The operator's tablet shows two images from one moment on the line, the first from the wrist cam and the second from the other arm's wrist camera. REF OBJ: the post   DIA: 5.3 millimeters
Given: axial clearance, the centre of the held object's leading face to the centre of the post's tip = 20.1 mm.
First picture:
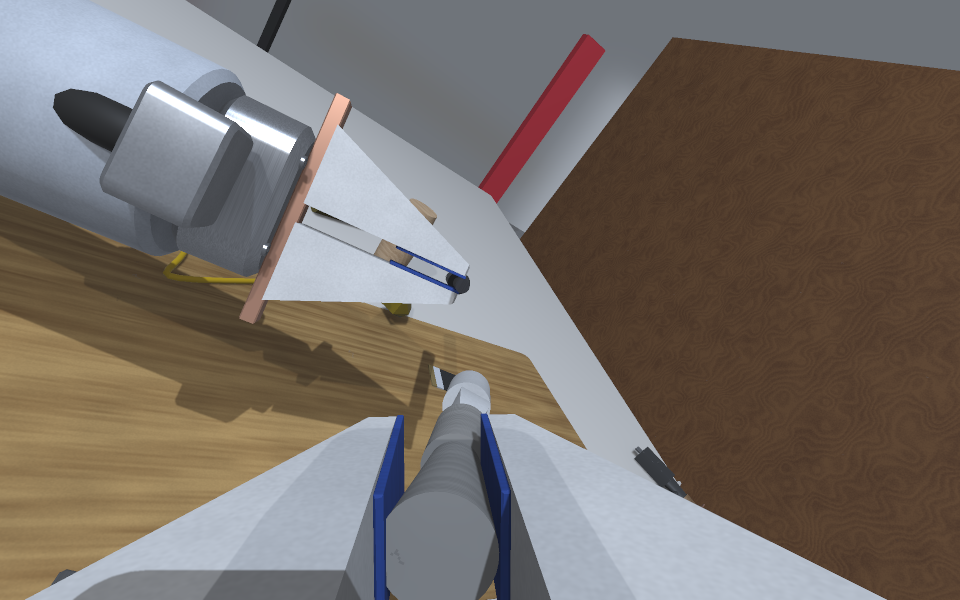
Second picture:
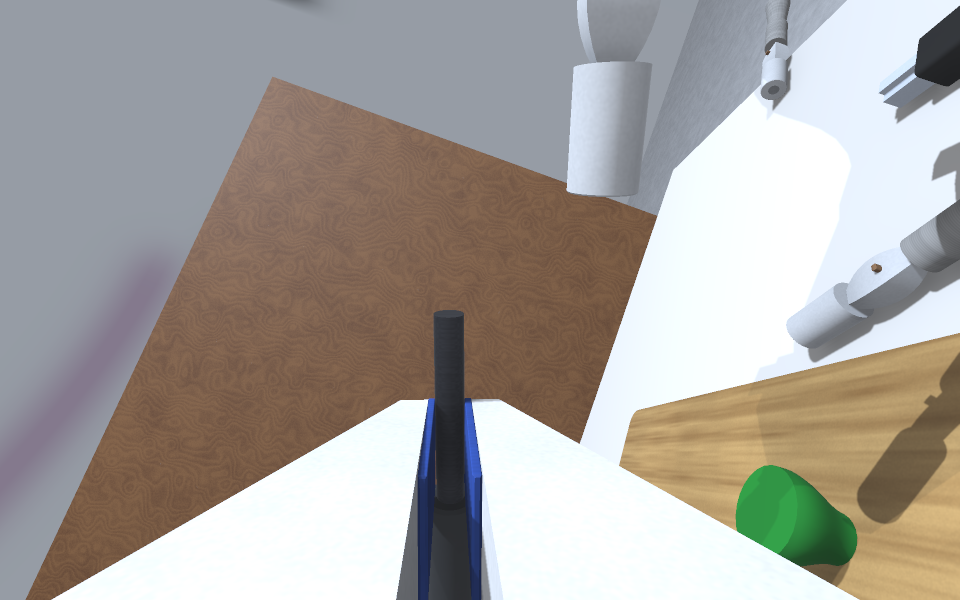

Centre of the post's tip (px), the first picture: [462, 286]
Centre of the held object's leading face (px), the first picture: [469, 390]
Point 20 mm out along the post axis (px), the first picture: [465, 288]
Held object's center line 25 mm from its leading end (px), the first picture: [465, 408]
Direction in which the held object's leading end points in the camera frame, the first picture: [0.03, -0.01, 1.00]
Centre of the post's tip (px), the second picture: [448, 313]
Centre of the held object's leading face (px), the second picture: [601, 192]
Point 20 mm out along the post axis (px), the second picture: [447, 193]
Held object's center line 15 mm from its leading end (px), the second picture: [608, 109]
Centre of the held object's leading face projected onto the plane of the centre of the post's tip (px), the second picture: [595, 293]
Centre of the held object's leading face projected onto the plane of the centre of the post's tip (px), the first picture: [466, 376]
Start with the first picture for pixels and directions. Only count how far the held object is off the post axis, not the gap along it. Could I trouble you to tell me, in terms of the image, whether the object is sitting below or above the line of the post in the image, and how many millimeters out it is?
Below, 34 mm
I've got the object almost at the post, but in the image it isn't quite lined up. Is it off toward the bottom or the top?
bottom
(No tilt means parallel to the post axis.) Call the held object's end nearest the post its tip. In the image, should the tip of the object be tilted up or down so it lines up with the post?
up
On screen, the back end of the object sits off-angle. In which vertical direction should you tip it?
Down
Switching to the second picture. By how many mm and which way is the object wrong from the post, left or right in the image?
27 mm right
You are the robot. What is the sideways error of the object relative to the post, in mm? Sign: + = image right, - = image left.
+27 mm
